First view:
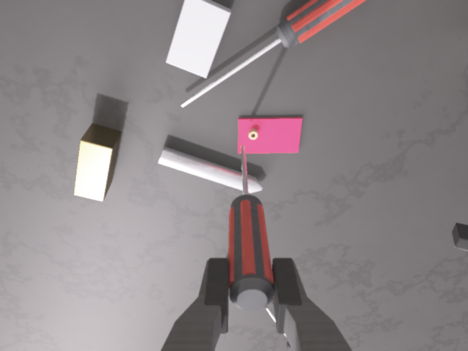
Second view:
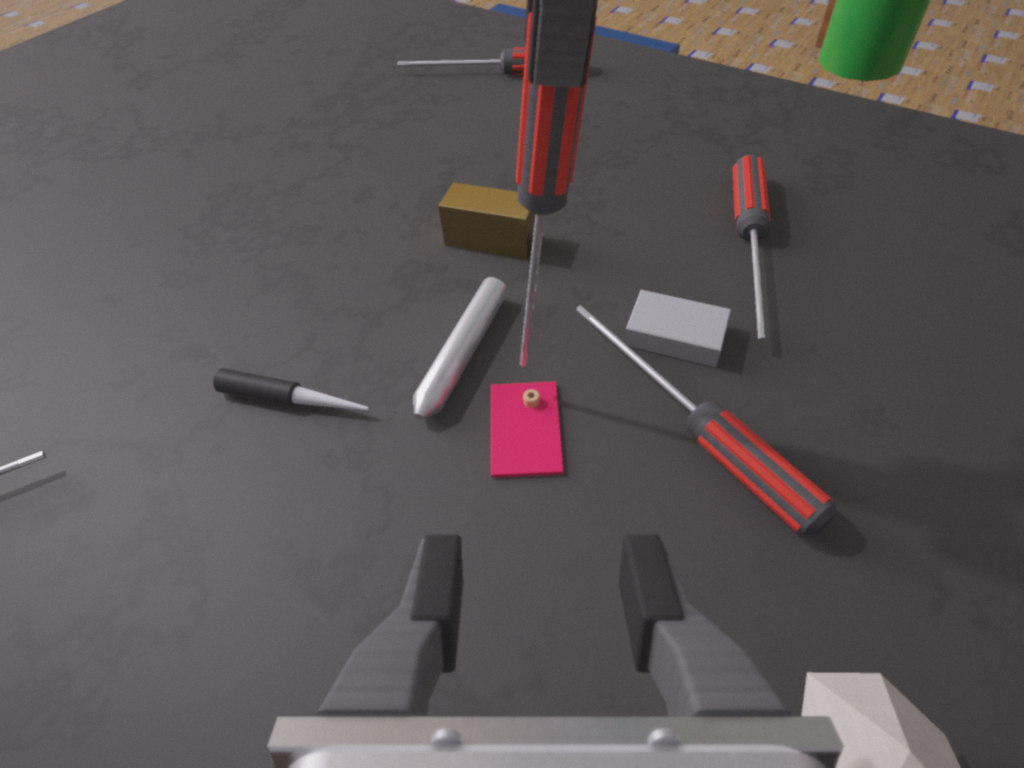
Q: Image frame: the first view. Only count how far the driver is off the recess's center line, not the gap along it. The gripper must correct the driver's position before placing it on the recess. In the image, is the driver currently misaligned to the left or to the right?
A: To the left

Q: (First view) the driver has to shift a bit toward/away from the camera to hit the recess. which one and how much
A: toward, 2 mm

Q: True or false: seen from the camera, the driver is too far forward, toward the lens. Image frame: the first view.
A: False

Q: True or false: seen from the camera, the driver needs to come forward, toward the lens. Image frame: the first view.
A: True

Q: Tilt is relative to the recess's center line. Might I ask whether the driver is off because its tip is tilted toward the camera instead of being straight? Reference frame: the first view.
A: No

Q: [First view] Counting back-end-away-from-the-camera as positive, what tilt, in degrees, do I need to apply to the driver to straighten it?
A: 7 degrees

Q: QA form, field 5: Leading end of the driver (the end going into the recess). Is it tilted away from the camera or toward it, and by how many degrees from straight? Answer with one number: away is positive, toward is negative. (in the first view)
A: 7°
